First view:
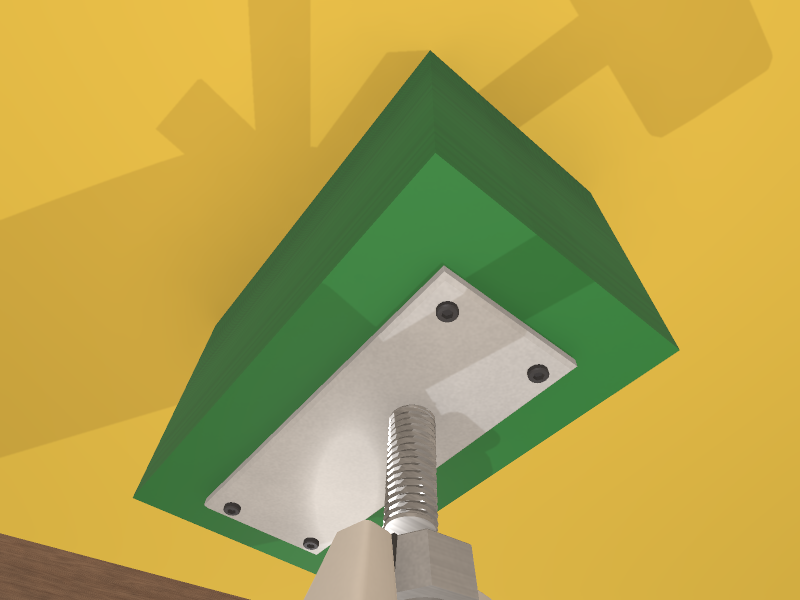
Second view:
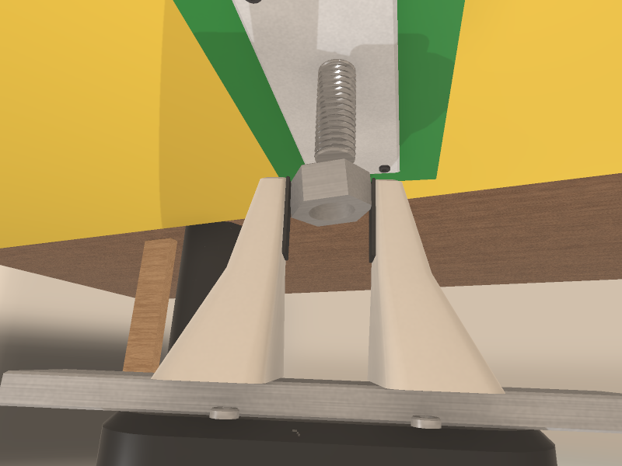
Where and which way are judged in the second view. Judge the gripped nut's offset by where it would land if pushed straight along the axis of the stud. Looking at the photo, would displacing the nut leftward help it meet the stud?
No

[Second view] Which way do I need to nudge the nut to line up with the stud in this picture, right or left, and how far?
Right, 1.3 mm

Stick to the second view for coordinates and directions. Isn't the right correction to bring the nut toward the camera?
No

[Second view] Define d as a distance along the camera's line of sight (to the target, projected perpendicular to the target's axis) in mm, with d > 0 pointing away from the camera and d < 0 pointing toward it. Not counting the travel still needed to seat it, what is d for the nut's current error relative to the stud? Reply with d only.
-2.7

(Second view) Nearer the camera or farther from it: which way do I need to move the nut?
Farther from it.

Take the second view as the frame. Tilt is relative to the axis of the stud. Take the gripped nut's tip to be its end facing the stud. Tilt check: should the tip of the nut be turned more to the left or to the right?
right

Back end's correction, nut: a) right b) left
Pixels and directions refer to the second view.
b
